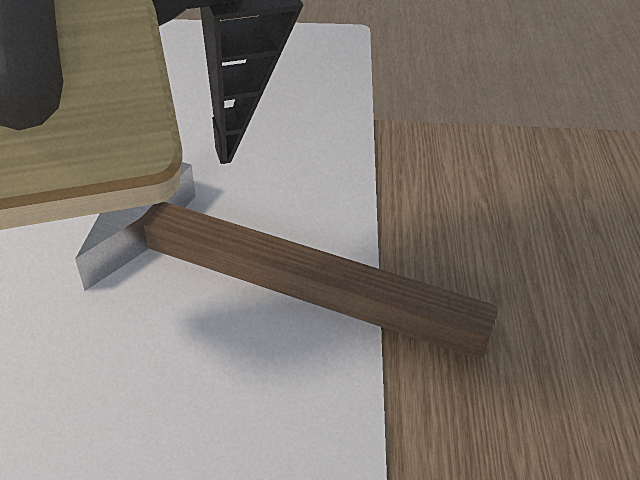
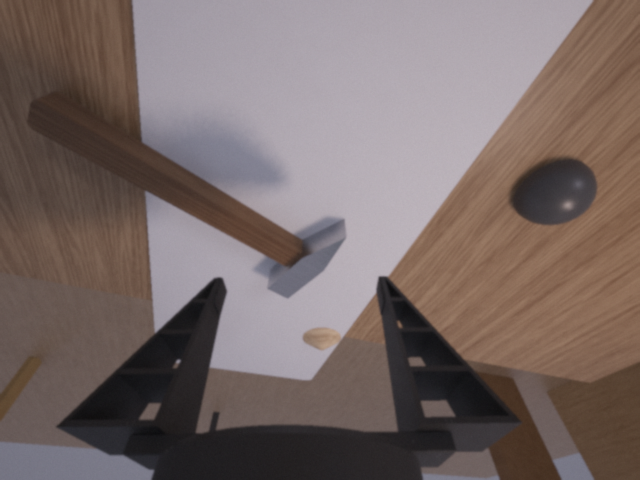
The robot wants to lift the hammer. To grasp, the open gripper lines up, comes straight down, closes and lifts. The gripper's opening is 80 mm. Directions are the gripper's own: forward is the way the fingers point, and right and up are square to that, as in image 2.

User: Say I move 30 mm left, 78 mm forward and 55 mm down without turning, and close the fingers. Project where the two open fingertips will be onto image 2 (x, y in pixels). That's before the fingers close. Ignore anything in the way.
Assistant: [225, 254] and [320, 253]

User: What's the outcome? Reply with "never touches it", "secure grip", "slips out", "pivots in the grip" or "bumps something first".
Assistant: bumps something first
